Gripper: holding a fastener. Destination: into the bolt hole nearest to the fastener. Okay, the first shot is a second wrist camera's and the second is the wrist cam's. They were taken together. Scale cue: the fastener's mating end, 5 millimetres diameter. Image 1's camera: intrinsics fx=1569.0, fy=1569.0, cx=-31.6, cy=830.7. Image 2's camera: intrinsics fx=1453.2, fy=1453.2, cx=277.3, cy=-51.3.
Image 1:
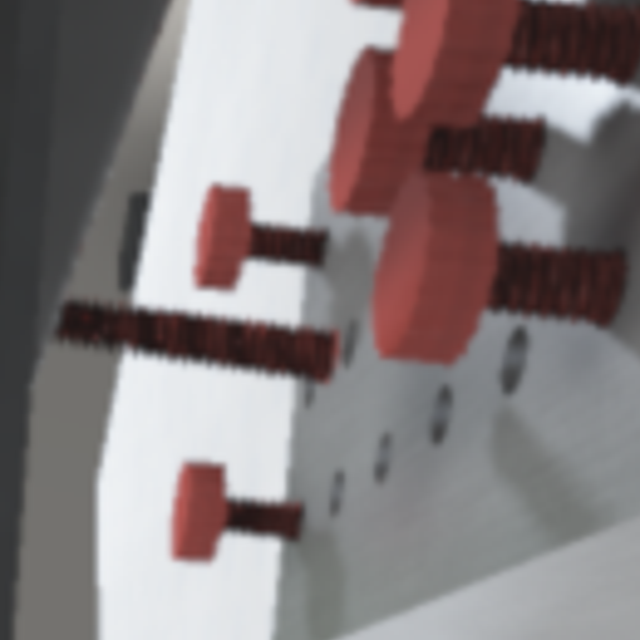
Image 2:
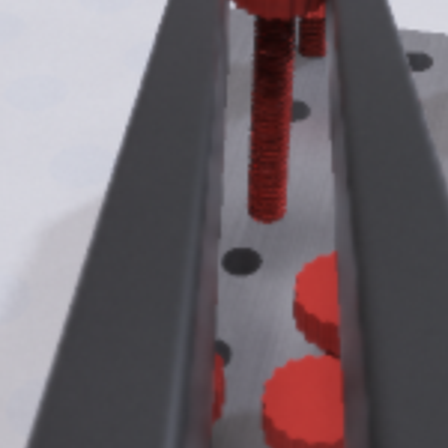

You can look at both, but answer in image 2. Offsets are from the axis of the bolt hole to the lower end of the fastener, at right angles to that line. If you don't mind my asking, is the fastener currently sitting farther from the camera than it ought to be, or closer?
closer
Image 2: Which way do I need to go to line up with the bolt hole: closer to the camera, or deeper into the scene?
Deeper into the scene.
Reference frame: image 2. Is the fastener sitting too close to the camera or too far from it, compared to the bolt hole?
Too close
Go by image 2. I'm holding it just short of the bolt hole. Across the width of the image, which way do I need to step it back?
To the left.
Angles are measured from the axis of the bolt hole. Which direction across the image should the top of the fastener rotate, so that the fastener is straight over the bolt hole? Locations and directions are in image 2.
Left
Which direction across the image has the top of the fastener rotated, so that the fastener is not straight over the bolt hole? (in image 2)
Right
